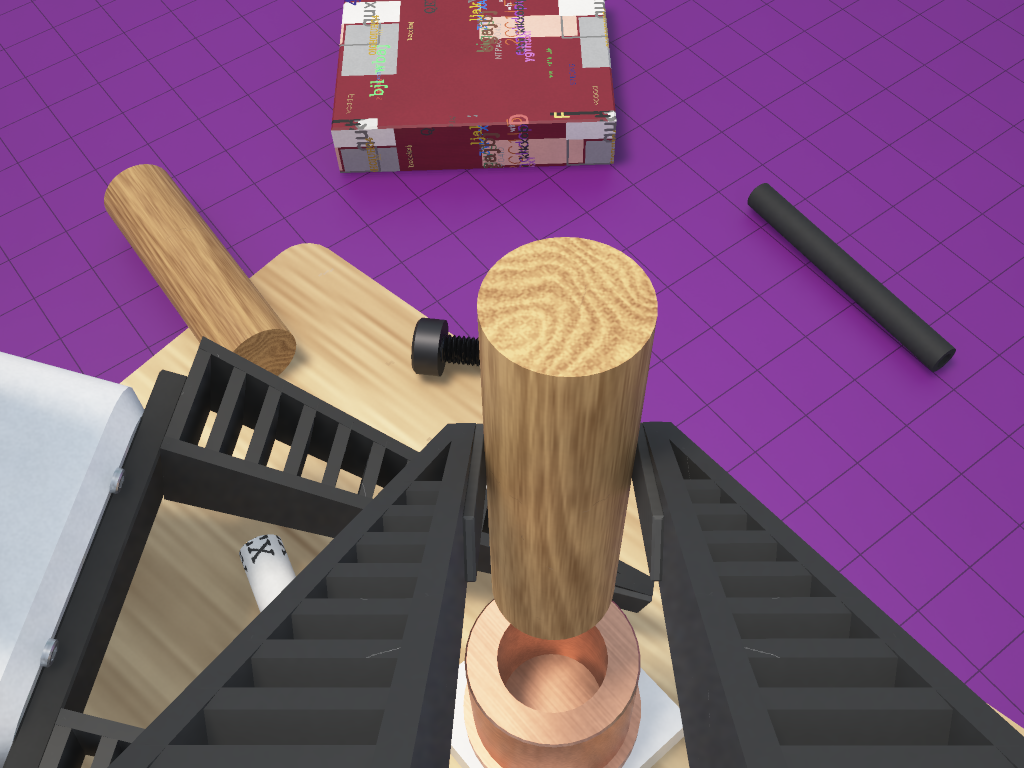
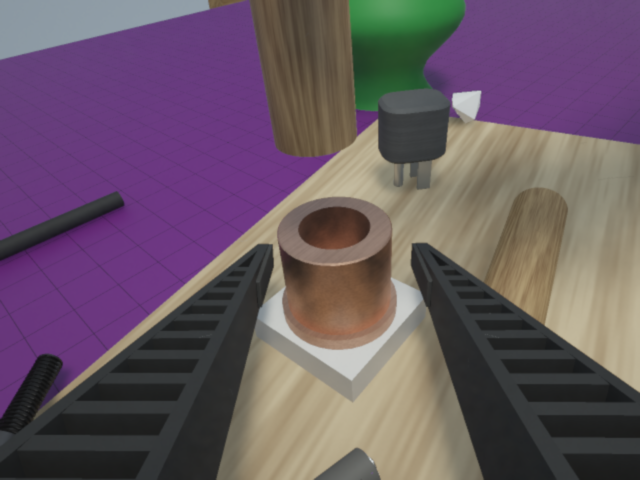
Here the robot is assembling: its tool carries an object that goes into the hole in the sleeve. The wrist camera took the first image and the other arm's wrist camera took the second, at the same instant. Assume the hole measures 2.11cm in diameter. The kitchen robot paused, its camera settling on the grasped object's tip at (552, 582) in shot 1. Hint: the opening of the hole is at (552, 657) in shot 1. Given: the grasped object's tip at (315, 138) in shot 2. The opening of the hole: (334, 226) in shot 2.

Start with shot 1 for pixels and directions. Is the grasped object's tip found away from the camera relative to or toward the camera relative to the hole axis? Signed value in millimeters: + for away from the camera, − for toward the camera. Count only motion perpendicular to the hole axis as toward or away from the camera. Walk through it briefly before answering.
Shot 1: bottom at (552, 582), hole at (552, 657)
Shot 2: bottom at (315, 138), hole at (334, 226)
Let g be the gap along the axis, d the offset away from shot 1's camera, and s the offset to the right in shot 1
s ≈ 0.0 mm
In shot 1 it looks 12.5 mm out along the axis: 0.34 g + 0.94 d = 12.5
In shot 2 it looks 22.7 mm out along the axis: 0.81 g - 0.06 d + 0.59 s = 22.7
Solving: g = 28.3 mm, d = 3.1 mm
So: 3.1
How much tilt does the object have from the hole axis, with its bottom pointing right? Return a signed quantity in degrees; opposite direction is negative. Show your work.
Bottom at (552, 582)
50 mm back along its center line: (561, 420)
If it were straight, that would be at (554, 428)
The difference has a component of 6.9 px right
At about 7.51 px/mm, that's 6.9 / 7.51 = 0.9 mm
Its top leans asin(0.9 / 50) = 1° that way, so its bottom points left
So: -1
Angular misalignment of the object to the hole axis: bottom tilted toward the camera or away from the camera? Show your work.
Bottom at (552, 582)
50 mm back along its center line: (561, 420)
If it were straight, that would be at (554, 428)
The difference has a component of 8.7 px away from the camera
At about 6.38 px/mm, that's 8.7 / 6.38 = 1.4 mm
Its top leans asin(1.4 / 50) = 2° that way, so its bottom points toward the camera
So: Toward
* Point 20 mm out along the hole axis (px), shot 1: (552, 617)
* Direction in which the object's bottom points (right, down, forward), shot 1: [0.01, 0.57, 0.82]
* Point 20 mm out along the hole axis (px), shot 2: (329, 165)
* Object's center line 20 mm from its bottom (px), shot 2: (306, 56)
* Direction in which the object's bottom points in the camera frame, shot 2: [0.10, 0.81, 0.58]
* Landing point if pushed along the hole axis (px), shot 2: (323, 228)
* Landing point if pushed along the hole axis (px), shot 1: (552, 642)
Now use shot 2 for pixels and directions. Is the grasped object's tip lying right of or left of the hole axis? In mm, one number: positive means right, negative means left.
-3.0
